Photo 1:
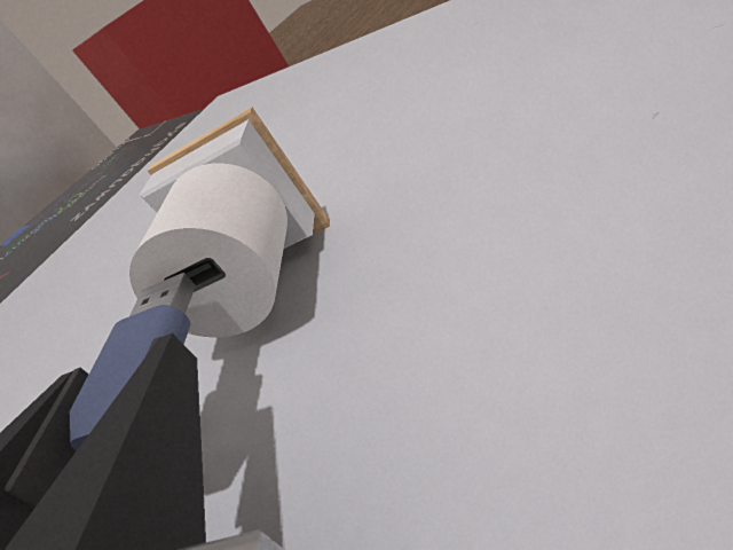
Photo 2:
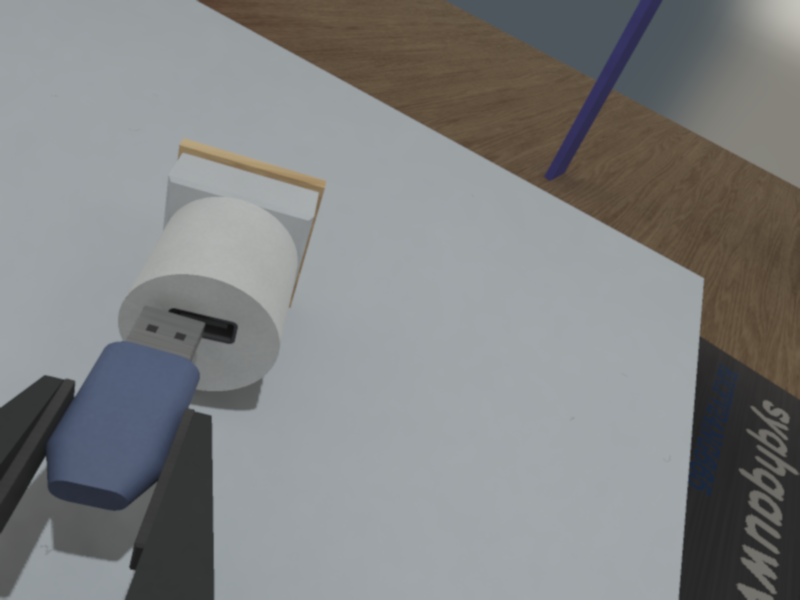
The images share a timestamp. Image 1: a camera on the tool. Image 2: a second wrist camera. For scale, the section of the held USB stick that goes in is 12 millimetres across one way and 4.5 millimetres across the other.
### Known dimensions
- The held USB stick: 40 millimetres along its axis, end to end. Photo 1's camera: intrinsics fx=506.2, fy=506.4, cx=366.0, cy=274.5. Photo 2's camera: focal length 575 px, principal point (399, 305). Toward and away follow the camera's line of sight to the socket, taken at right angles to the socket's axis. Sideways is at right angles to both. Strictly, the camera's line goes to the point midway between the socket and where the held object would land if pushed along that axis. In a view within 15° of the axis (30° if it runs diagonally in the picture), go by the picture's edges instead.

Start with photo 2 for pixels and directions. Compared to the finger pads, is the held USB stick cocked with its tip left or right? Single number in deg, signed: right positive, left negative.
+0.9
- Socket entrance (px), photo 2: (202, 326)
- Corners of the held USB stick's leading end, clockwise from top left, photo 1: (141, 289), (184, 271), (196, 285), (154, 301)
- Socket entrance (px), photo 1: (194, 277)
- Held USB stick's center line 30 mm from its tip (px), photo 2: (114, 443)
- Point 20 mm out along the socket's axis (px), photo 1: (171, 340)
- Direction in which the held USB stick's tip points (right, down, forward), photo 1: [-0.01, -0.65, 0.76]
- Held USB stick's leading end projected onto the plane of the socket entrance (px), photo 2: (177, 314)

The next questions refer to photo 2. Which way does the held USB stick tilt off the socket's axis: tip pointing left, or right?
Right

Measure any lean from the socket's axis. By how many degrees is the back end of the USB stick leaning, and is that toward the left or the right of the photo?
1.6°, toward the left.

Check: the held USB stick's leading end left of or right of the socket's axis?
Left
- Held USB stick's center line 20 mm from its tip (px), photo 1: (140, 354)
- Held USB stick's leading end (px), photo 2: (174, 321)

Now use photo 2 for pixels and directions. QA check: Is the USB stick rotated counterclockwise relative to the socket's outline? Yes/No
No
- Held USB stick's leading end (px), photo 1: (169, 287)
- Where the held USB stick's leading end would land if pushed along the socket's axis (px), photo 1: (171, 281)
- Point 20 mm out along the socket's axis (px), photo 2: (174, 399)

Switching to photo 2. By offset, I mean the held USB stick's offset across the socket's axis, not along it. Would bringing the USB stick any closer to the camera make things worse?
Yes

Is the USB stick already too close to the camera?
Yes
